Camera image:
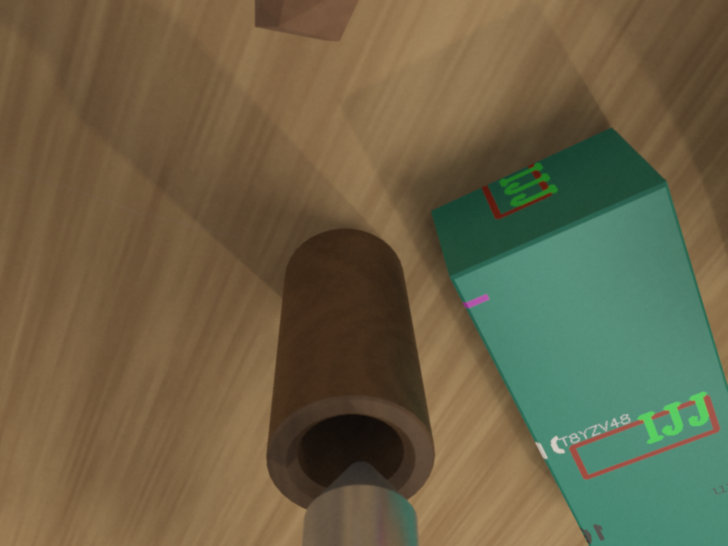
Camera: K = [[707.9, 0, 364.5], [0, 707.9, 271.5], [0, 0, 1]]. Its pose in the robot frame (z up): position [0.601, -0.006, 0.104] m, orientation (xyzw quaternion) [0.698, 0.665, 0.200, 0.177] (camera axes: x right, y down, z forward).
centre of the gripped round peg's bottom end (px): (361, 470)
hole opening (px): (351, 462)
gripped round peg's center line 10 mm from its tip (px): (360, 525)
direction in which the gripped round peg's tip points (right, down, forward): [0.00, -0.54, 0.84]
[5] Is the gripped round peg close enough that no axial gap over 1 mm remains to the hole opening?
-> yes
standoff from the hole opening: 0 mm
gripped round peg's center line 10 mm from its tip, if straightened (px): (363, 523)
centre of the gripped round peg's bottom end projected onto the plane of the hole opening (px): (361, 468)
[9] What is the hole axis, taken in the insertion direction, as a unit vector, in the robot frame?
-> [0.00, 0.00, -1.00]
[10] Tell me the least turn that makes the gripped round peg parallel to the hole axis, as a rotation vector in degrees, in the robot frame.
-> [-3, -2, 0]
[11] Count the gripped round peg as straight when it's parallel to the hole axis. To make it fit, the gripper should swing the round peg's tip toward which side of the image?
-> Left
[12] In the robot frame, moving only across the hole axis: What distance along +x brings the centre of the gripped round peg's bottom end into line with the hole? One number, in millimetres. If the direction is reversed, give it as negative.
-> -2
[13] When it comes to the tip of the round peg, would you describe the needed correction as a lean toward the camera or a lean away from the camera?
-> Away
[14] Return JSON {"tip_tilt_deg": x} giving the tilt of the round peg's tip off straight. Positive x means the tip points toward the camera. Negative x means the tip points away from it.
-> {"tip_tilt_deg": 2}
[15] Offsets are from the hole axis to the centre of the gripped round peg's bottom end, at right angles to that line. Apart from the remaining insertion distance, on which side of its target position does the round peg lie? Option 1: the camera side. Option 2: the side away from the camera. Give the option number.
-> 2
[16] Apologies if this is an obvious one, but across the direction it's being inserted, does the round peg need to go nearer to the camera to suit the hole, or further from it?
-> nearer
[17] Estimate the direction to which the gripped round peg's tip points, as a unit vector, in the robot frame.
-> [-0.03, 0.05, -1.00]
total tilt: 3°
